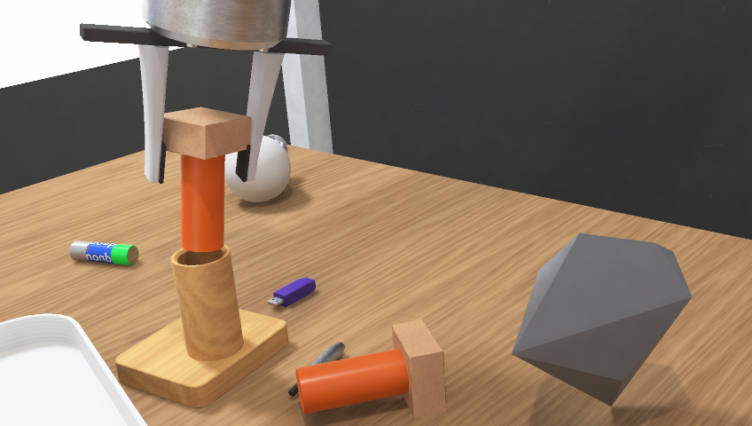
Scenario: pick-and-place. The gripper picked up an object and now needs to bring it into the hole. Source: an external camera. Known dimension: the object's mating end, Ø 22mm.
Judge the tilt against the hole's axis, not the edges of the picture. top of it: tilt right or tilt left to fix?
left
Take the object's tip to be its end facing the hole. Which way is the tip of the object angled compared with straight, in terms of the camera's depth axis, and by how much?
Toward the camera, 2°
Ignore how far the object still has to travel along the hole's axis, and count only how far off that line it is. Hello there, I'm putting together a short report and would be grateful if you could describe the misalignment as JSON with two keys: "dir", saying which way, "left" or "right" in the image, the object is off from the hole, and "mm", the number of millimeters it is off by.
{"dir": "right", "mm": 1.7}
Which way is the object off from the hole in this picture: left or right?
right
